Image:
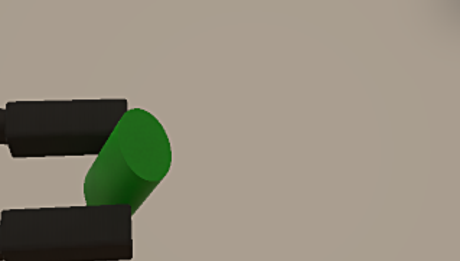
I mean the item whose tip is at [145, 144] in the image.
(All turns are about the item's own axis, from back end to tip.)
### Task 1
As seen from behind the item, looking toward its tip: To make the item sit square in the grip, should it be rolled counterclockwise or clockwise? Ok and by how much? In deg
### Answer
counterclockwise, 12.3 degrees
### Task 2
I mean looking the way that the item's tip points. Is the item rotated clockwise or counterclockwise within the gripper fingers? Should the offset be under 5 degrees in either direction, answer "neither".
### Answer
clockwise
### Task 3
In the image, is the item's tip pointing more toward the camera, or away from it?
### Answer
toward
